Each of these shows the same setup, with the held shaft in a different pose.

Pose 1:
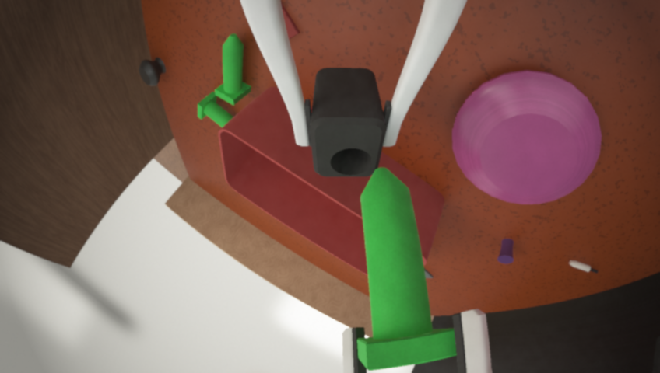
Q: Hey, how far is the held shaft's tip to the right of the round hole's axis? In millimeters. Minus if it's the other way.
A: 13
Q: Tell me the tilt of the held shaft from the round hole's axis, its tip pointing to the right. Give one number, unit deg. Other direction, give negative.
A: -2
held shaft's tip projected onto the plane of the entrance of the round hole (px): (377, 148)
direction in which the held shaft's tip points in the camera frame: [-0.05, -0.86, 0.51]

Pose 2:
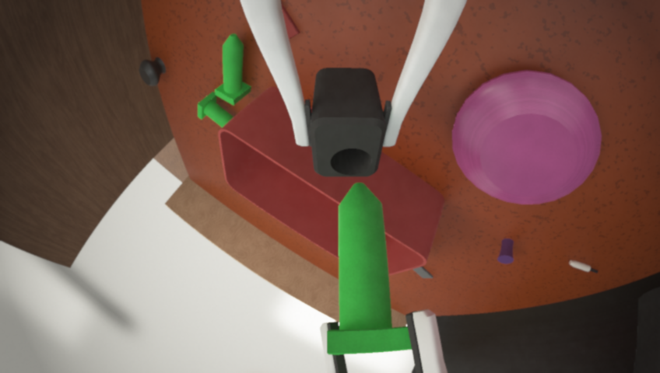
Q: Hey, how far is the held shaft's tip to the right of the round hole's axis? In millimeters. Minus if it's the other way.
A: 3
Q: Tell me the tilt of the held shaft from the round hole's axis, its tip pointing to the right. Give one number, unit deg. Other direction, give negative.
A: 0
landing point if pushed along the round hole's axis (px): (357, 169)
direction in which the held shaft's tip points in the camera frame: [-0.01, -0.84, 0.55]

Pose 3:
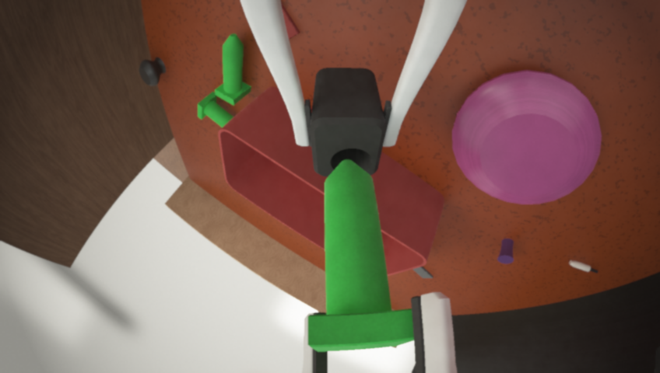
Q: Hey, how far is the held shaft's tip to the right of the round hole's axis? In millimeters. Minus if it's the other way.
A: -2
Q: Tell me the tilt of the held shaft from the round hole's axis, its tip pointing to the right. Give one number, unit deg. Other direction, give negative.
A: -2
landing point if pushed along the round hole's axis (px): (346, 150)
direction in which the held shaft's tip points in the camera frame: [-0.04, -0.78, 0.63]

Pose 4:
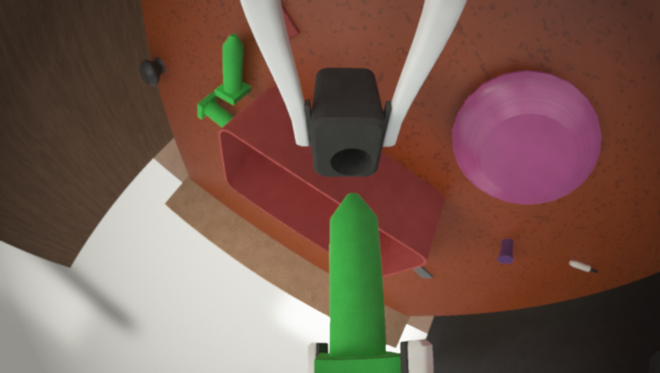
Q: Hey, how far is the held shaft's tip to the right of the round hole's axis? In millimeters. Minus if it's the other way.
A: 0
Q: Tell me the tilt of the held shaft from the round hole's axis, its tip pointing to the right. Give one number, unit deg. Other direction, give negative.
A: 0
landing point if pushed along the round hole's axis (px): (351, 162)
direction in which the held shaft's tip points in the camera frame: [-0.01, -0.84, 0.55]

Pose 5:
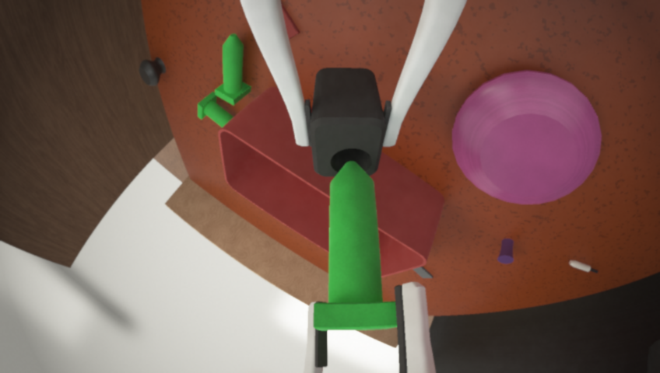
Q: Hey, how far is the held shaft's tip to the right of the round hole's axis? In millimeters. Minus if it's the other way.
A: 0
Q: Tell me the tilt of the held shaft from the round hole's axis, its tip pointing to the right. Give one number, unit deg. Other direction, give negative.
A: 0
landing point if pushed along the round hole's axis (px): (351, 162)
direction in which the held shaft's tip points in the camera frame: [0.00, -0.84, 0.54]

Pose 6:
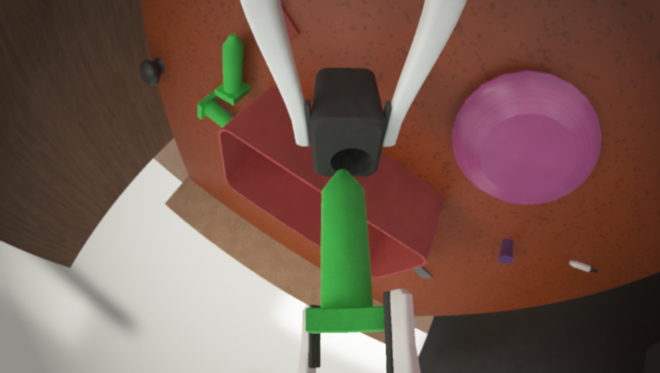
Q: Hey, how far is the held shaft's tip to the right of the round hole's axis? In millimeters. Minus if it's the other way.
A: -4
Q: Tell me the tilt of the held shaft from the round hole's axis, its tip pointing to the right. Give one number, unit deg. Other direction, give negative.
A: -1
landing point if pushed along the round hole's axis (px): (342, 168)
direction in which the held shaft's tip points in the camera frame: [-0.02, -0.84, 0.55]

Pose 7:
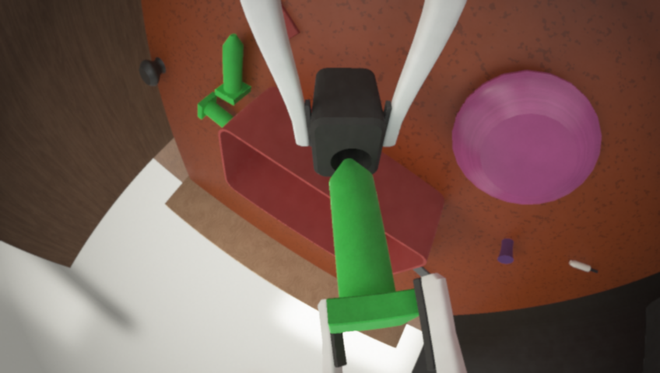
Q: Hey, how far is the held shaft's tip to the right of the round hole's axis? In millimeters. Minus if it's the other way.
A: -1
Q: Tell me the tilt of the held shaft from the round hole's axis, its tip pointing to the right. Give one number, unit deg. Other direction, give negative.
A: -5
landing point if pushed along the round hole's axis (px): (348, 160)
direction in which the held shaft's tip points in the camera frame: [-0.08, -0.80, 0.60]

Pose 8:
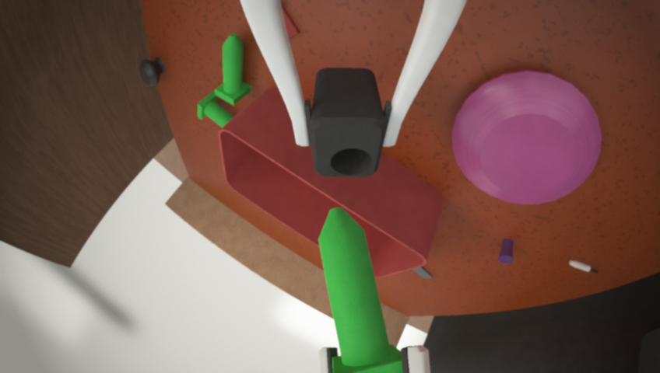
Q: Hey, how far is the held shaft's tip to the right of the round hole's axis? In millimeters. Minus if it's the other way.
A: -7
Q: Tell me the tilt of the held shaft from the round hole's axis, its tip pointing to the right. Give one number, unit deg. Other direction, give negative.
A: -10
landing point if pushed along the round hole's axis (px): (336, 167)
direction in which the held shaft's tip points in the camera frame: [-0.19, -0.90, 0.39]
